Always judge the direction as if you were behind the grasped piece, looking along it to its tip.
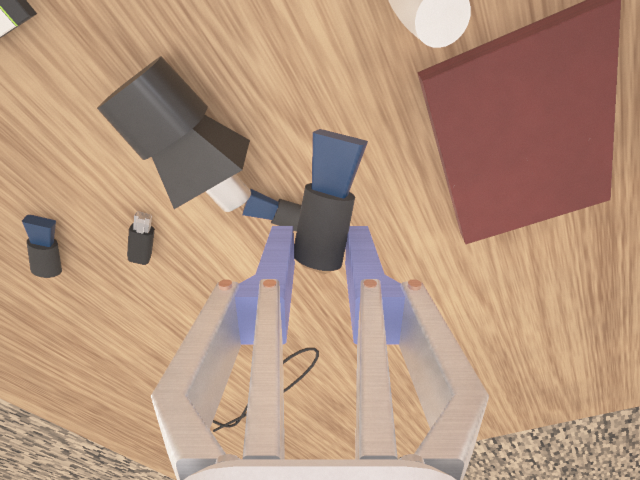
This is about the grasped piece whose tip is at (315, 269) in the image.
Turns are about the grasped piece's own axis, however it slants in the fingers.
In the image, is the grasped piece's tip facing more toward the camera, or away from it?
away

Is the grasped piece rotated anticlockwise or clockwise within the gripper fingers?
clockwise

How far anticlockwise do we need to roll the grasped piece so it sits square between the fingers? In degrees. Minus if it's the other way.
+21
